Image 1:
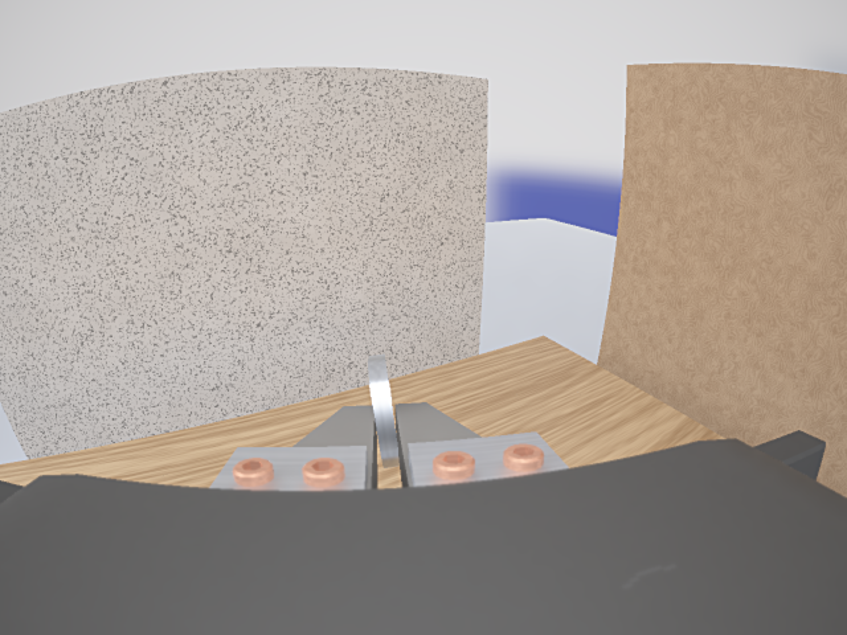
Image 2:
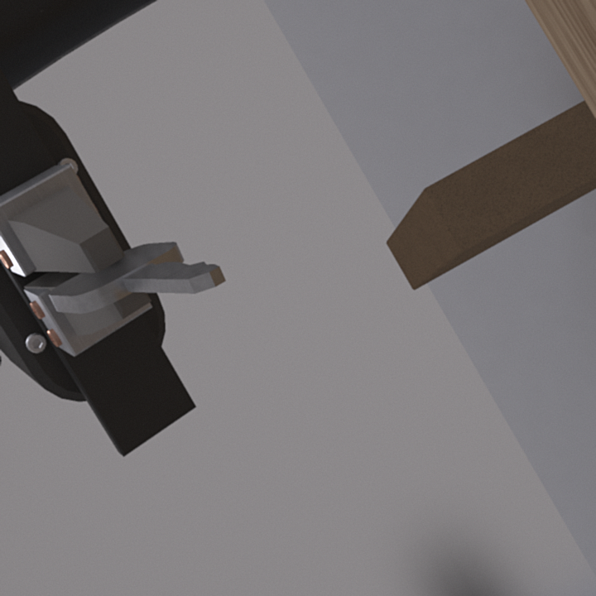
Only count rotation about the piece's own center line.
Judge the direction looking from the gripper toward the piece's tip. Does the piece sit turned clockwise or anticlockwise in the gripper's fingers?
anticlockwise

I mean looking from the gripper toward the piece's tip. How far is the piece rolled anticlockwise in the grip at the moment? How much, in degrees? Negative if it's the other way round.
+5.1

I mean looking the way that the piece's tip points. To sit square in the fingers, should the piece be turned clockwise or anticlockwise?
clockwise
